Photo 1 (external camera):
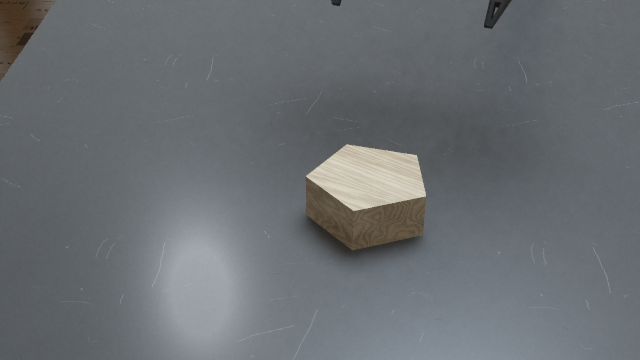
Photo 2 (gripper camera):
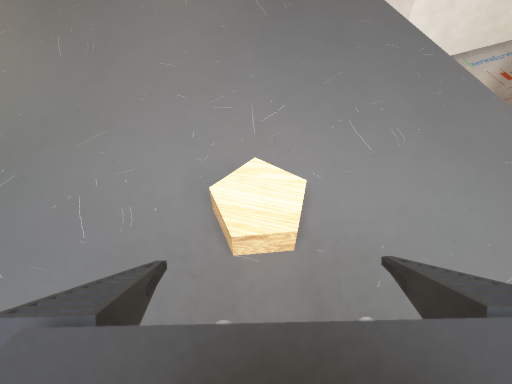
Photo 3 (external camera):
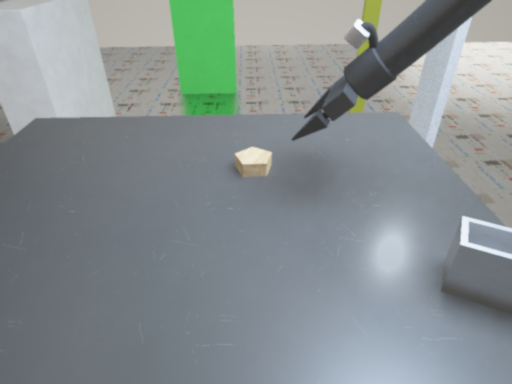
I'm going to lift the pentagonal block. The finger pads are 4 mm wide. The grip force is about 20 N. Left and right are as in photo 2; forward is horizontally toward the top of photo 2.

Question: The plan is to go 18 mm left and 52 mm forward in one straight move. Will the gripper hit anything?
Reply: No.
